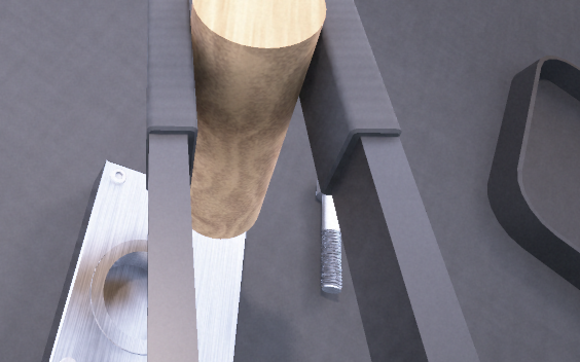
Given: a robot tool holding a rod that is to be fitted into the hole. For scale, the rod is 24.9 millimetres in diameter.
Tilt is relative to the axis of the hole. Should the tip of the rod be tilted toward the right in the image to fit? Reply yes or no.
no
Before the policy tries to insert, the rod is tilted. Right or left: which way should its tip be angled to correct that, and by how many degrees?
Left, 17 degrees
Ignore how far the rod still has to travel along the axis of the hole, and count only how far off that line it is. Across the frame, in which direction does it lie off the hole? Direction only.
right
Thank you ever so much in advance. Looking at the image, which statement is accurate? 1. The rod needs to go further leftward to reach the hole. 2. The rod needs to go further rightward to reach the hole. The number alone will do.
1
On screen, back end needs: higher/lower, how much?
Lower, 7°
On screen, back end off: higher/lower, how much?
Higher, 7°
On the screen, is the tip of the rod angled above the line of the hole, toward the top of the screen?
No
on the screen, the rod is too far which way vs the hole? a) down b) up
b
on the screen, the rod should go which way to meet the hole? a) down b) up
a
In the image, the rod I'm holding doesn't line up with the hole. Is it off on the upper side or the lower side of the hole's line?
upper
